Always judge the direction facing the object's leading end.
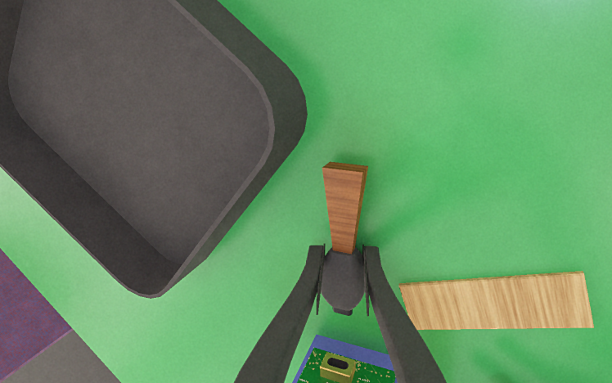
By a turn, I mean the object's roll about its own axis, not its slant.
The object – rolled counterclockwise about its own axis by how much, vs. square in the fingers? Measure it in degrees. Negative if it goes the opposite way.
17.6

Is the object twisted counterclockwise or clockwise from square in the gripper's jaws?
Counterclockwise
